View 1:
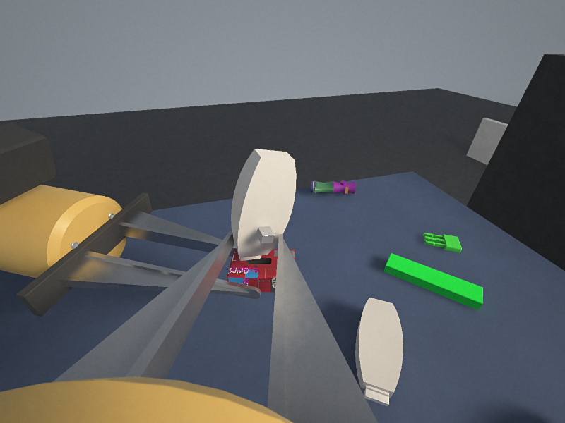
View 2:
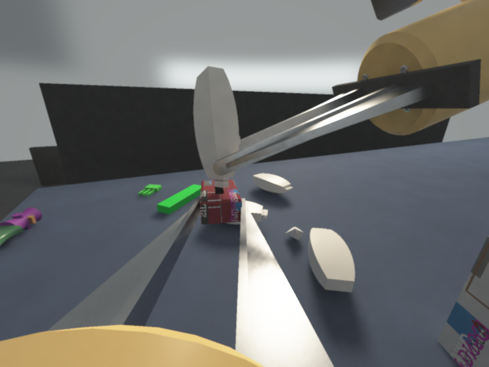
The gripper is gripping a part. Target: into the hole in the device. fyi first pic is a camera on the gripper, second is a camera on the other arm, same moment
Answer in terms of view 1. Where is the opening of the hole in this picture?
(259, 260)
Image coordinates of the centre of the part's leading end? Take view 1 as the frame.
(249, 257)
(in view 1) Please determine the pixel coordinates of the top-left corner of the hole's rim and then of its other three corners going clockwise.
(247, 257), (271, 257), (271, 264), (246, 264)
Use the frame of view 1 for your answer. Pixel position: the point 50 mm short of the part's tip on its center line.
(265, 194)
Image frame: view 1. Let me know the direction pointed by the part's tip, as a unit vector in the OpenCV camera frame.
[-0.24, 0.82, 0.52]
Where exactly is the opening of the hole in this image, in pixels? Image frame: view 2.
(219, 189)
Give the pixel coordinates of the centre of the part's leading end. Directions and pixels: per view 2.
(221, 186)
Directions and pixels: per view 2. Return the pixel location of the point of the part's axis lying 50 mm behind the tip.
(213, 111)
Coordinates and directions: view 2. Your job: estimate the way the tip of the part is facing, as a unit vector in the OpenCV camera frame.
[0.09, 0.99, 0.12]
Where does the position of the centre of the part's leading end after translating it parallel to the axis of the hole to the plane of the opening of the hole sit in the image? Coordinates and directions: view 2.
(221, 192)
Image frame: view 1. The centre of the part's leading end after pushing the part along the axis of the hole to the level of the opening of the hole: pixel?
(250, 262)
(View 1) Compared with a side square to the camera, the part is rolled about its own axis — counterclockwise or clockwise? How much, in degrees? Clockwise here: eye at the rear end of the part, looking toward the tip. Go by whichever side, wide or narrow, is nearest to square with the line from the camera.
counterclockwise, 27°
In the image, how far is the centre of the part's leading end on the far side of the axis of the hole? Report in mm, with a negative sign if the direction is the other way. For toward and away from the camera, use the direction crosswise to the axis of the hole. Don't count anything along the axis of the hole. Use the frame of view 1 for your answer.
0
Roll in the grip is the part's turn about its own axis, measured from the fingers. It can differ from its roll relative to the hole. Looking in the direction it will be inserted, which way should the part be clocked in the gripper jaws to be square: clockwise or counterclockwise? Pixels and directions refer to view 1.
Clockwise
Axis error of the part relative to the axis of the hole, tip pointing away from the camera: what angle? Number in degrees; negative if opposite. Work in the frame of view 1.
-2
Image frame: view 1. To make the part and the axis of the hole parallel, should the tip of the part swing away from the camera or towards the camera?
away
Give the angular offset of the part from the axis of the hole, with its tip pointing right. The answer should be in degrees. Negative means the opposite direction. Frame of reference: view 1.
-13
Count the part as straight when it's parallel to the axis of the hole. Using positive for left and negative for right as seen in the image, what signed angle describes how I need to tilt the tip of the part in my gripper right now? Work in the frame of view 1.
-13°
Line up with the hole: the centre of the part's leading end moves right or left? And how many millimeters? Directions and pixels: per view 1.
right, 6 mm
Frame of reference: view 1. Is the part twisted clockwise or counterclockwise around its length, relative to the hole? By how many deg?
counterclockwise, 24°
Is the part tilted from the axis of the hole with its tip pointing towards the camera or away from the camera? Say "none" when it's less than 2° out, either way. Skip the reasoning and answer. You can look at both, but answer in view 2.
towards
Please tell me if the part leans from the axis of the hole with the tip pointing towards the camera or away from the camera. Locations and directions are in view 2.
towards
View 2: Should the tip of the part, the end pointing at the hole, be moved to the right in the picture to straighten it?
No
